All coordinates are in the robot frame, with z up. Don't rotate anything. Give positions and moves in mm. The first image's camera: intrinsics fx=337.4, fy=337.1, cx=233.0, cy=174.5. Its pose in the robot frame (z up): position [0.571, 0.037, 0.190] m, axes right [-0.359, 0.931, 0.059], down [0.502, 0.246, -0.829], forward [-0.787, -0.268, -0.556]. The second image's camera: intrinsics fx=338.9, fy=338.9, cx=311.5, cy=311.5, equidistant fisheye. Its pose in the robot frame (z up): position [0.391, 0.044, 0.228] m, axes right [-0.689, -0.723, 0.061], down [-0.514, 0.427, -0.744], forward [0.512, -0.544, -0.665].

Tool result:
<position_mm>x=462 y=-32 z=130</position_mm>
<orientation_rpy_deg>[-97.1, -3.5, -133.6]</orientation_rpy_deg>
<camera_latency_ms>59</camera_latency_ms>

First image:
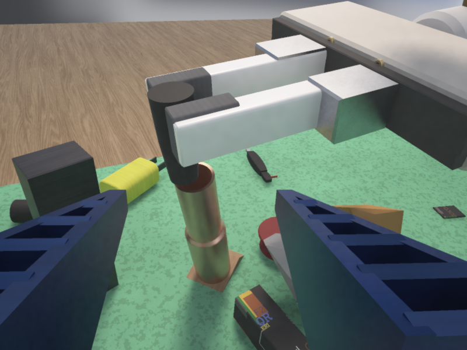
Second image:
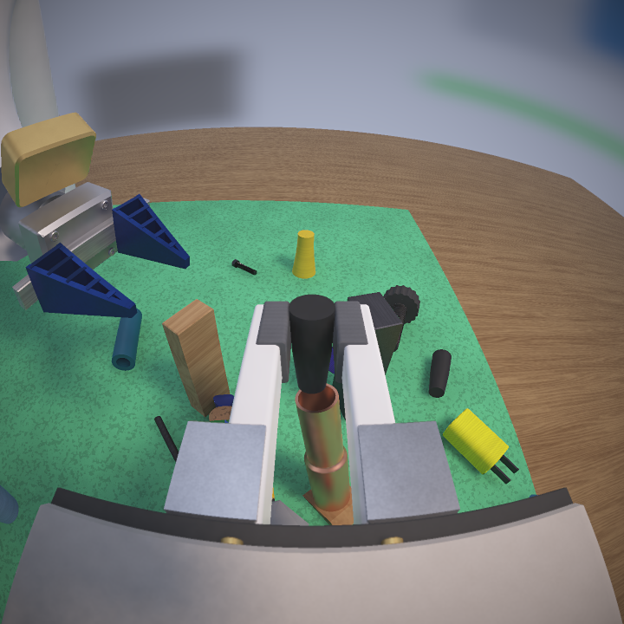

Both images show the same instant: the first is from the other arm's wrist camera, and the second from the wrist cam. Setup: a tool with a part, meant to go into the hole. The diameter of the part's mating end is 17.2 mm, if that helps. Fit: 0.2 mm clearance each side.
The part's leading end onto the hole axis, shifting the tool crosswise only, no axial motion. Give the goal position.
x=457 y=-30 z=131
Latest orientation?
[-97.1, -3.5, -133.6]
